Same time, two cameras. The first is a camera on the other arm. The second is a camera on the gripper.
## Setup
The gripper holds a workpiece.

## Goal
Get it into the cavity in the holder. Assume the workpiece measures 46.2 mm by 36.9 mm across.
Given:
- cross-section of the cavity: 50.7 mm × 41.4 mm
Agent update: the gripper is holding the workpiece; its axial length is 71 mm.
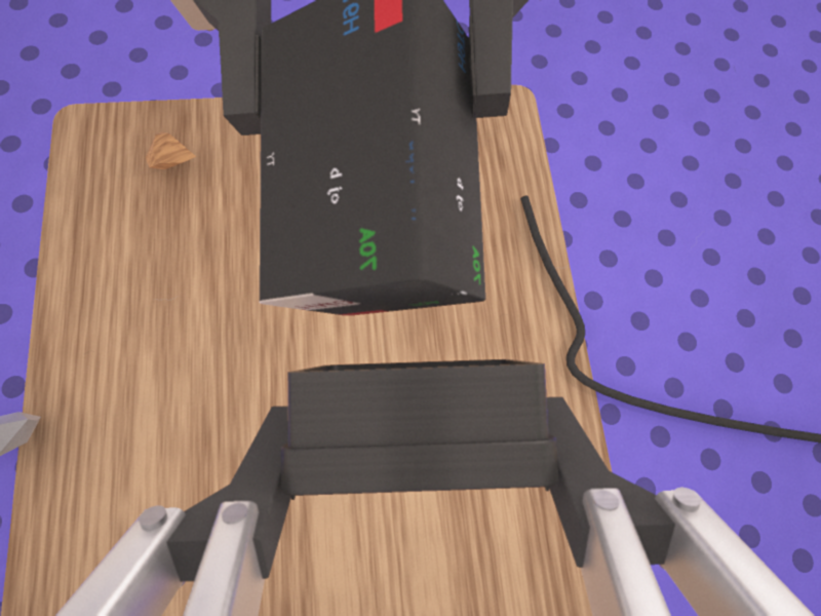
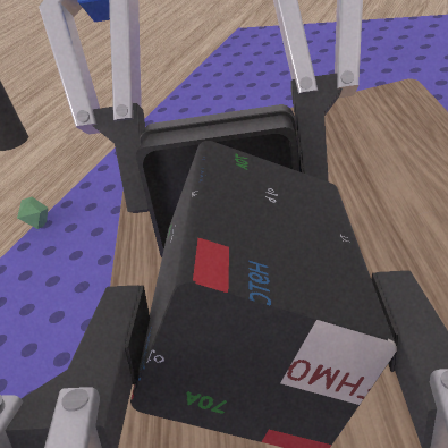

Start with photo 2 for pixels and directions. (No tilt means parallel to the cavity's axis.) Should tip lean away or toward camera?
away

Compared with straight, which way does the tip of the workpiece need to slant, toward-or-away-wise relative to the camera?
Away from the camera

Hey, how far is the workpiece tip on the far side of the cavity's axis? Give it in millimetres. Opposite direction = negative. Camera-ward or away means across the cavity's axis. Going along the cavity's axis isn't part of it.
-2.5

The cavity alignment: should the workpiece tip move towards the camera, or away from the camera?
away

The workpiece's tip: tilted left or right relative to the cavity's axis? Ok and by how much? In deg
left, 0.5°

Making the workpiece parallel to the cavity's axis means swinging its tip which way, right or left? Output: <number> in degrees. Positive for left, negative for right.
-0.5

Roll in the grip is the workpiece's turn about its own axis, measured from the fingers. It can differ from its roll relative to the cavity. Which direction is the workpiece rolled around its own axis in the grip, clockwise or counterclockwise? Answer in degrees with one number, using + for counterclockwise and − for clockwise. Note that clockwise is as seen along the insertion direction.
-24.2

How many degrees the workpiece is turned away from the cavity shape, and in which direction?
29.2° clockwise

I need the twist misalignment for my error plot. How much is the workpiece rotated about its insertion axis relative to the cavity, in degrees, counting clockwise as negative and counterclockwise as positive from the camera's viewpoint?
-29.2°

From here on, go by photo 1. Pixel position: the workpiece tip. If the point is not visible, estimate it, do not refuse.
(376, 302)

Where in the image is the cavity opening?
(416, 364)

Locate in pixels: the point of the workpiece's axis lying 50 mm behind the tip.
(372, 114)

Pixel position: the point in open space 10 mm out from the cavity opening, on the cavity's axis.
(415, 324)

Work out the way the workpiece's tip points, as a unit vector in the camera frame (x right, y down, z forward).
[0.03, 0.99, -0.13]

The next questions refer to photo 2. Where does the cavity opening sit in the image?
(224, 198)

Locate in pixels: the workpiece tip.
(251, 212)

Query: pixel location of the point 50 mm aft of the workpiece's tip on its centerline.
(256, 311)

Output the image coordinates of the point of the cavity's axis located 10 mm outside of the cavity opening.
(223, 210)

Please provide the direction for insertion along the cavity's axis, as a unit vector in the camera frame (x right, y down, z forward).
[0.00, -0.45, 0.89]

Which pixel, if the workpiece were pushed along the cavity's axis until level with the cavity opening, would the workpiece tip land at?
(250, 192)

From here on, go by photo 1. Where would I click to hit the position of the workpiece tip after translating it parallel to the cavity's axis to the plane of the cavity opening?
(377, 365)
